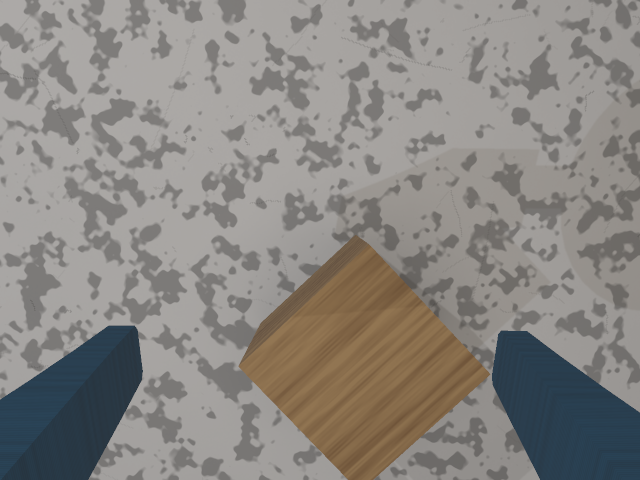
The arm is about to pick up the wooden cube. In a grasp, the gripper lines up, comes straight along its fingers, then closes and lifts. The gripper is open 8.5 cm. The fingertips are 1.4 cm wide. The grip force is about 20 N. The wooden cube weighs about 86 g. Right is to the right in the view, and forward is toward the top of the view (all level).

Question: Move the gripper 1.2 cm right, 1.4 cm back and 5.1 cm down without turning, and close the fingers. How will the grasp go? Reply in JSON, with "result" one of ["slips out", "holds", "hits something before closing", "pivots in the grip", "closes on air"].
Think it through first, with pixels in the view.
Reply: Open fingertips: (232, 345) and (475, 348)
Their height above the table: 2.6 cm
Way in: clear.
The fingers overlap it by 2.9 cm from their tips.
Width at the pads: 7.3 cm
Once gripped, the pads press on it head-on.
Weight: about 86 g
Center of mass: (357, 344)
The pads can hold that.
Answer: {"result": "holds"}

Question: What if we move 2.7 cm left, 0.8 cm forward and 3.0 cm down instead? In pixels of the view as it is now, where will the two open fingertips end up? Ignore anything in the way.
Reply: (86, 295) and (368, 299)

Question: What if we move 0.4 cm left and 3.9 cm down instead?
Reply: (173, 314) and (436, 317)
